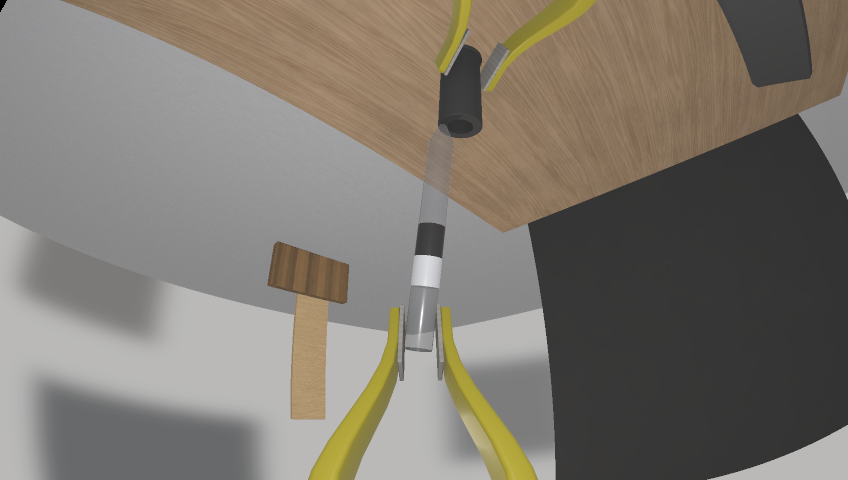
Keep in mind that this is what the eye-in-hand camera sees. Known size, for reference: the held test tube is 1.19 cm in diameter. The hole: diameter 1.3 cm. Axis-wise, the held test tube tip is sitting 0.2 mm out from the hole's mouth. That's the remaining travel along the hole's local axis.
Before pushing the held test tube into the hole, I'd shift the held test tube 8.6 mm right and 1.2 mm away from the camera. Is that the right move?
No. Swing the held test tube's back end 3° right, pivoting on its tip. Then make that move, and push it straight in.

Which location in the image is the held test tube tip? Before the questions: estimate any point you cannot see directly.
[443, 125]

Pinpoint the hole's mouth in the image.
[460, 126]

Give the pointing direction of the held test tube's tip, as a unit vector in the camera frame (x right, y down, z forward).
[0.11, -0.97, 0.19]

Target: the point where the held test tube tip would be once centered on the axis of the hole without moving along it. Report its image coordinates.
[460, 127]

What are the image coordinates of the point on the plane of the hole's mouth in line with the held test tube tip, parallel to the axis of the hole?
[443, 125]
